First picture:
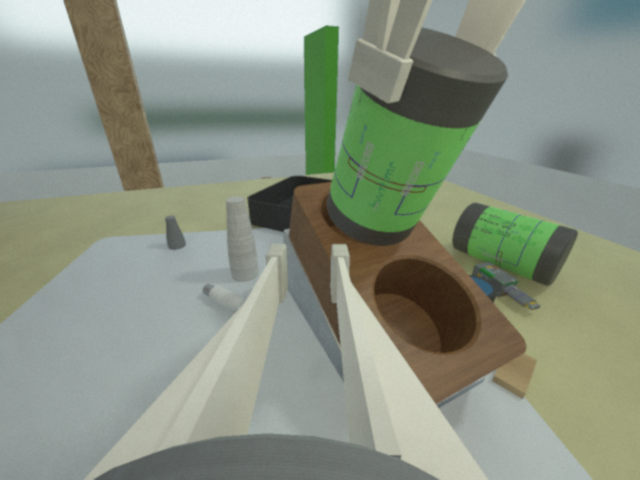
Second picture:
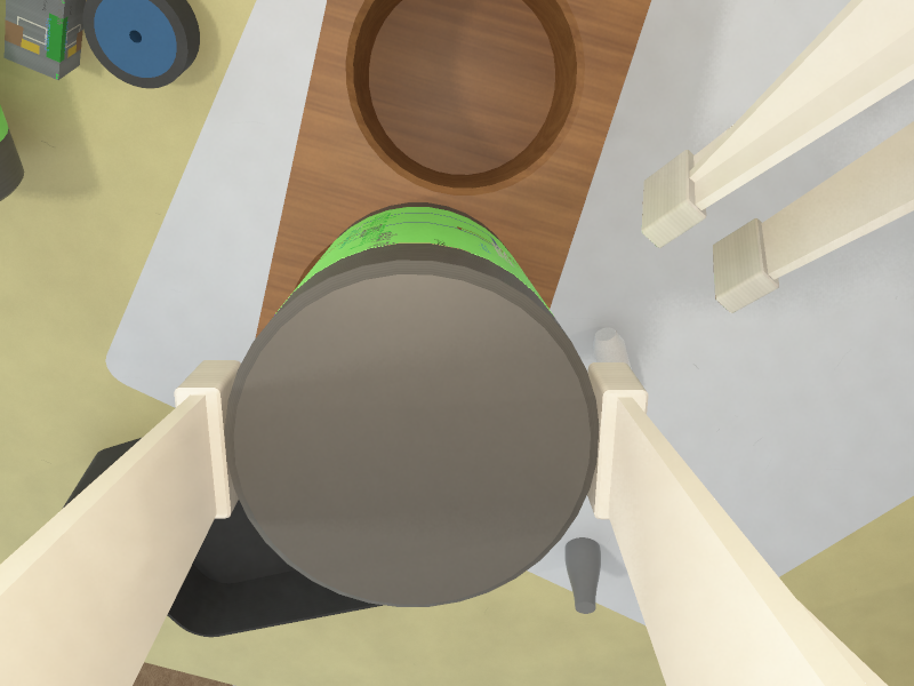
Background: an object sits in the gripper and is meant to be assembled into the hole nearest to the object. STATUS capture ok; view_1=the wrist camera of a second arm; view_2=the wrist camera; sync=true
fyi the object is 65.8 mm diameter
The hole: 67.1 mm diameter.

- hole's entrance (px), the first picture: [362, 211]
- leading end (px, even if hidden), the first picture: [369, 212]
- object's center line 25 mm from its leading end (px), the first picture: [380, 186]
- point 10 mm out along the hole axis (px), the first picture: [366, 202]
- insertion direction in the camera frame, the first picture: [-0.18, 0.67, 0.72]
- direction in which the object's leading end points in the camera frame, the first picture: [-0.18, 0.64, 0.75]
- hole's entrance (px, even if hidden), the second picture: [395, 332]
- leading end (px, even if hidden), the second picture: [418, 309]
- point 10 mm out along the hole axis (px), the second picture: [393, 341]
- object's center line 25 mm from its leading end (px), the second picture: [418, 329]
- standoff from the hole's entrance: 11.5 mm
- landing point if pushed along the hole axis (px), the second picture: [420, 299]
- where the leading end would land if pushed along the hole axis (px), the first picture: [365, 223]
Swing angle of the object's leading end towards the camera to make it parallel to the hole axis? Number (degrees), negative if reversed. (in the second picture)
+2
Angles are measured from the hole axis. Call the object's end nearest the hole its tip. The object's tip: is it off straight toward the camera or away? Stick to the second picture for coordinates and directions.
Away, by 2°.
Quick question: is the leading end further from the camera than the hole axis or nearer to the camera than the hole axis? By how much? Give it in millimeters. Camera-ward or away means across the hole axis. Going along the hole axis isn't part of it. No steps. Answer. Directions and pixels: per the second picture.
12.4 mm nearer
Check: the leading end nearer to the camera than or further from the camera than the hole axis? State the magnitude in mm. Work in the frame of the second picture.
12.4 mm nearer
